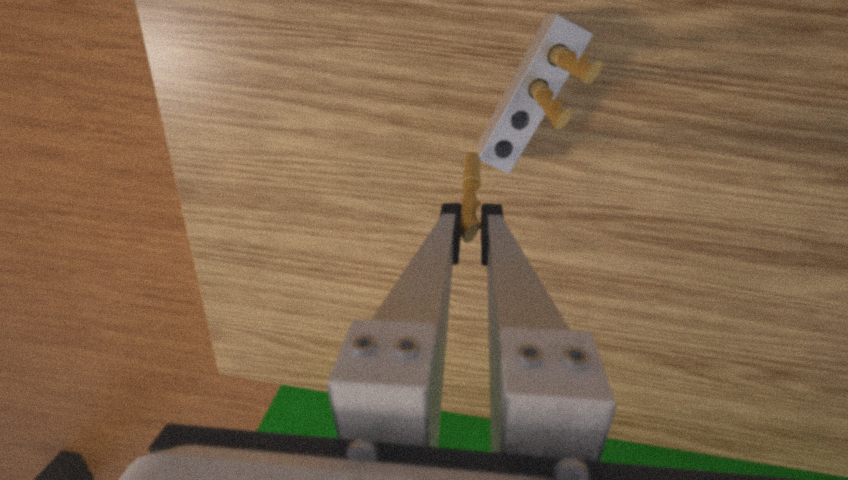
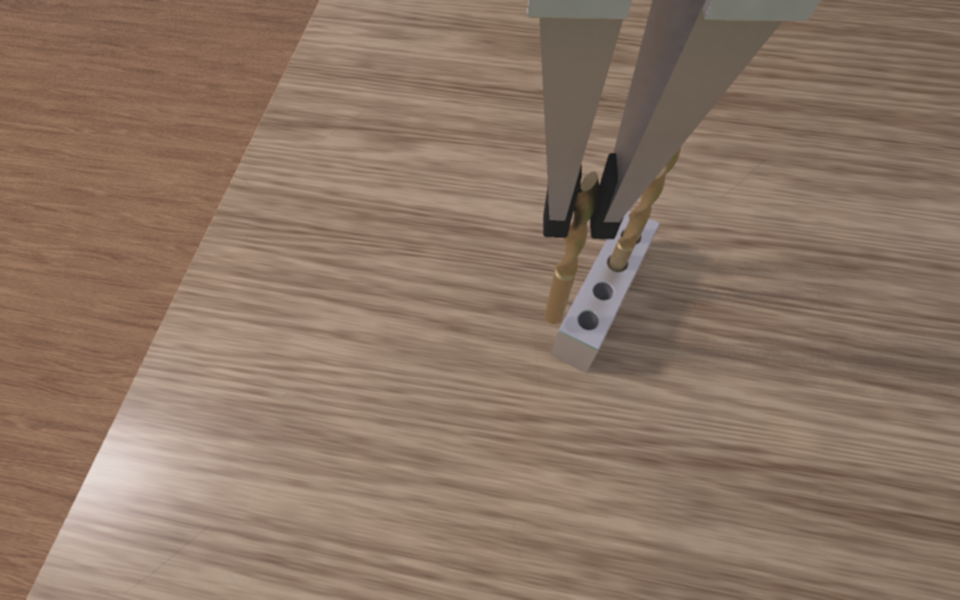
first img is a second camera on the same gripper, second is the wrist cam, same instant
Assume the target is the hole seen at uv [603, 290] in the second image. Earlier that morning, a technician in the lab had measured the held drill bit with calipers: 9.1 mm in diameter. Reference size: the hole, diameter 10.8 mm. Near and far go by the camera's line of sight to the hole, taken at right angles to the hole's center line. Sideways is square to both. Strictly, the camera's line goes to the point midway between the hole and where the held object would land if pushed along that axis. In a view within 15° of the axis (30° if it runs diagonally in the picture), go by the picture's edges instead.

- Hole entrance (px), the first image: x=520, y=120
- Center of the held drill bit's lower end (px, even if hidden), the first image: x=472, y=158
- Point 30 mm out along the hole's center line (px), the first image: x=525, y=133
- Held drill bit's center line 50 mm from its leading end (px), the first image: x=471, y=187
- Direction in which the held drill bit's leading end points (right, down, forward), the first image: [0.11, -0.46, 0.88]
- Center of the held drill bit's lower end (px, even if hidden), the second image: x=553, y=316
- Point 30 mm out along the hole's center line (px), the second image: x=615, y=262
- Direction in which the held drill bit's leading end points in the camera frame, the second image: [0.02, 0.45, 0.89]
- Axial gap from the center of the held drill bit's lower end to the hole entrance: 9.5 mm
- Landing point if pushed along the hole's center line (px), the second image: x=551, y=324
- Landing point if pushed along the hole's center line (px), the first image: x=472, y=153
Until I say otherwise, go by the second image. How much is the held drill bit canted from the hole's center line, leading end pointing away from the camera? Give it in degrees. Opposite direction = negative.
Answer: -2
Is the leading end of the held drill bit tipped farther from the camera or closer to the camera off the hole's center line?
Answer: Closer
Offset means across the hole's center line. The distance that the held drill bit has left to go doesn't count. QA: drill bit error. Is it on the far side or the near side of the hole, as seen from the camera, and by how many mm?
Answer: Near side, 28.4 mm
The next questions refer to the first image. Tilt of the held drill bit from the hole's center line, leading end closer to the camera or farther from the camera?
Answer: Farther
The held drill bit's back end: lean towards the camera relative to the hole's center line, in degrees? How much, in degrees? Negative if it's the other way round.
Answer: +2
